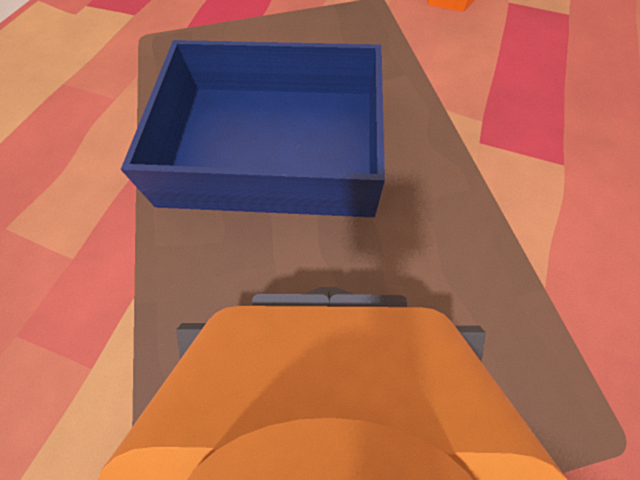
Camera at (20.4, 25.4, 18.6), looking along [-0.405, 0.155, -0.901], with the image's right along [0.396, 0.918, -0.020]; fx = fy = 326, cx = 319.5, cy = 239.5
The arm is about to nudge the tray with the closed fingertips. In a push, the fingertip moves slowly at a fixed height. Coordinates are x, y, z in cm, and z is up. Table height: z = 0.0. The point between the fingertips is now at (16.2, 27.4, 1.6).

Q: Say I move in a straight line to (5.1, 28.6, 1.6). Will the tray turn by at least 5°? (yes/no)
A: no
